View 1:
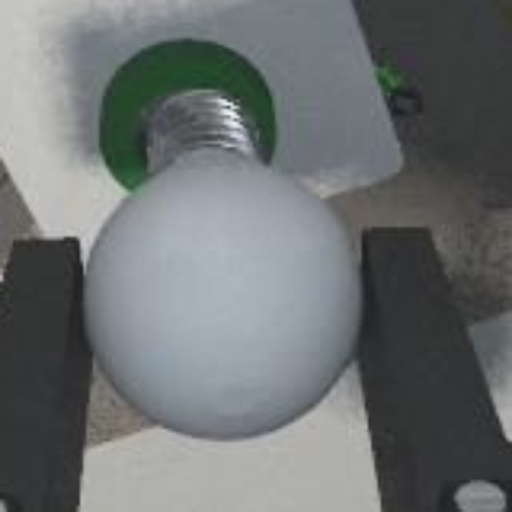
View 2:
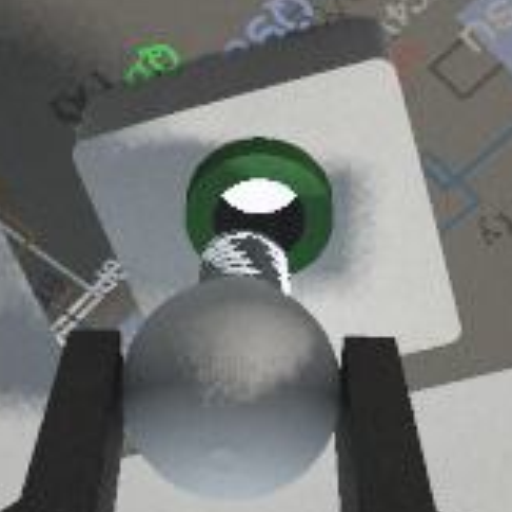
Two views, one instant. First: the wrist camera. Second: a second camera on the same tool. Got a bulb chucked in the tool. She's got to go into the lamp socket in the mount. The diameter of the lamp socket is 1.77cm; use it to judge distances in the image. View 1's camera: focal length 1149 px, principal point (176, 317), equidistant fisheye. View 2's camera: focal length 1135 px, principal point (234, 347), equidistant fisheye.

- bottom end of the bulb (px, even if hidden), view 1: (201, 134)
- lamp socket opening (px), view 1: (187, 137)
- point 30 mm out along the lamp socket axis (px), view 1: (187, 247)
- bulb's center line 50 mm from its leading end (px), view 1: (231, 367)
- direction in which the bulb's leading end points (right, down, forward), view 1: [-0.05, -0.67, 0.74]
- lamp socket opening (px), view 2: (259, 220)
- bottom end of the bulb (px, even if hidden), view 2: (246, 266)
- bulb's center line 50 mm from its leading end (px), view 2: (224, 438)
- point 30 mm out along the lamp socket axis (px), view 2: (259, 315)
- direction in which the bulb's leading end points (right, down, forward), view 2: [0.07, -0.57, 0.82]
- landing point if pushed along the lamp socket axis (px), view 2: (246, 242)
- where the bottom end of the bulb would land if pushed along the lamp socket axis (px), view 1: (201, 108)
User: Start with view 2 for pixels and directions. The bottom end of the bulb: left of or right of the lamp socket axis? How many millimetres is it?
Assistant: left, 2.5 mm
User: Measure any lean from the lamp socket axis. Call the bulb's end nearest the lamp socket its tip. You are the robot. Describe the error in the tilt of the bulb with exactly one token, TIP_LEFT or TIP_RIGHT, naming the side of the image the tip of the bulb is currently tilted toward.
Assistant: TIP_RIGHT
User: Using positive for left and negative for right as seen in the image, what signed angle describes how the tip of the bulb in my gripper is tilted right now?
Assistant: -3°
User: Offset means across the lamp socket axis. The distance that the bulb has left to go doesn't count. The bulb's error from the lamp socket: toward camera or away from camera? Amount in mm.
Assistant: Away from camera, 5.1 mm.
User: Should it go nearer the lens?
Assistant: Yes
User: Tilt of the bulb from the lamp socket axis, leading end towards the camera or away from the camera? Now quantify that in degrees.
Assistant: away, 3°
